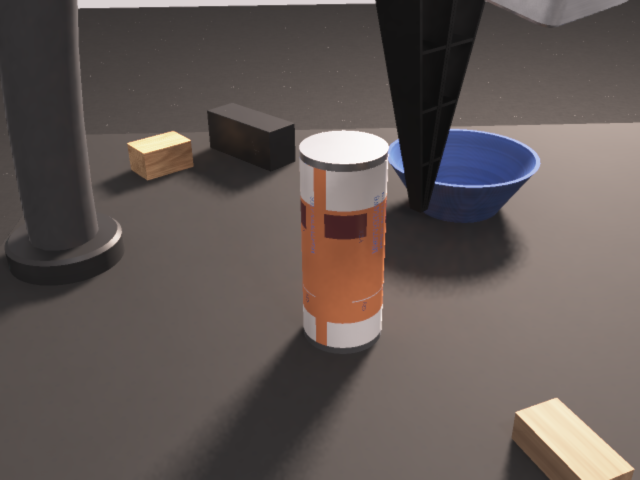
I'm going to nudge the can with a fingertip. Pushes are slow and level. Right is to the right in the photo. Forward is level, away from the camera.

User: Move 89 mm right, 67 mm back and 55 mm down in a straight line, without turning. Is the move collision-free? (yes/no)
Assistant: yes
